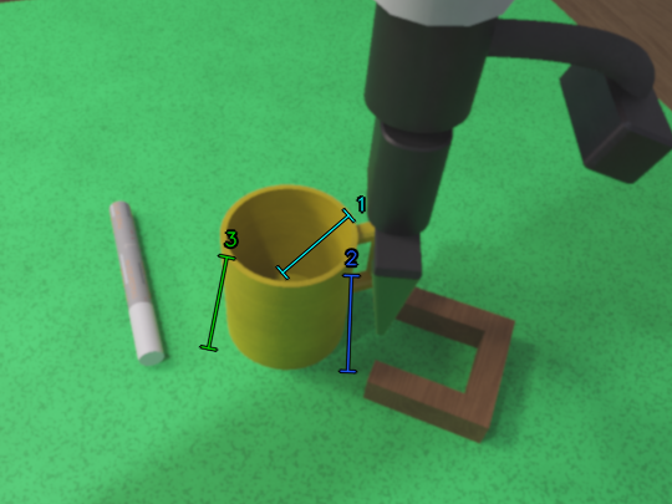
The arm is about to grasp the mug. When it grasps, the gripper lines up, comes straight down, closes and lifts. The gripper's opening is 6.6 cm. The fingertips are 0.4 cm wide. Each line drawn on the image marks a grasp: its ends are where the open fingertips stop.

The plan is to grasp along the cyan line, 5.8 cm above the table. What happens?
It's held firmly, and lifts cleanly.
